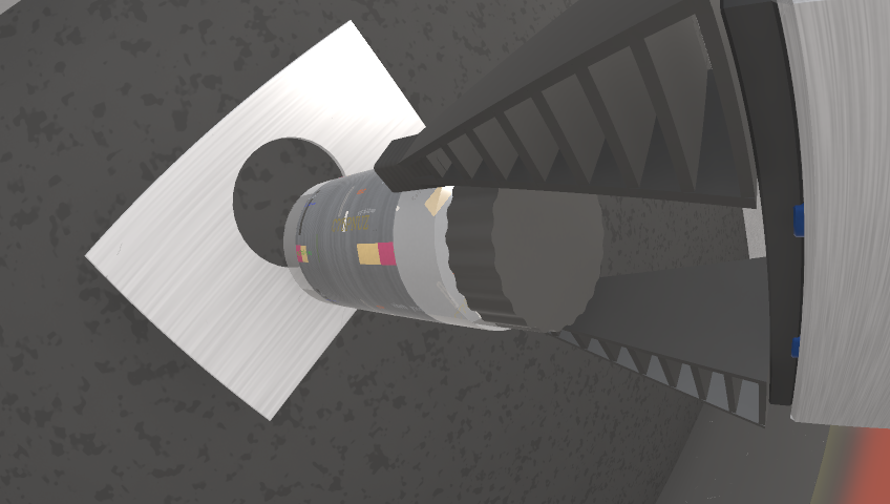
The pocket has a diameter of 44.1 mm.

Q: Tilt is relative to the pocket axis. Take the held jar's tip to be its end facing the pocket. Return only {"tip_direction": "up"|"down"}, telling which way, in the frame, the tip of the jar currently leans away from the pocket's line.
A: {"tip_direction": "down"}
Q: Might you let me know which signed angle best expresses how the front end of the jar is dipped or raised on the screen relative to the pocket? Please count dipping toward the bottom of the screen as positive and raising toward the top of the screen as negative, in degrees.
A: +1.6°
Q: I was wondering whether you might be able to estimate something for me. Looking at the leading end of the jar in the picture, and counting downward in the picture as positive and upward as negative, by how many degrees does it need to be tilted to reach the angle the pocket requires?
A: -1.6°
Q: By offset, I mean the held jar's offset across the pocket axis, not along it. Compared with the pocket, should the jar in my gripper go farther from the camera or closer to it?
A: It should go closer to the camera.
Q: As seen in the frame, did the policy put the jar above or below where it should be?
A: Below
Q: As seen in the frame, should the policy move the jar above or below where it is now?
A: Above
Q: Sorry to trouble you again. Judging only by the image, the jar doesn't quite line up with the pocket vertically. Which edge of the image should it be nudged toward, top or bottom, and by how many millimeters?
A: Top, 15 mm
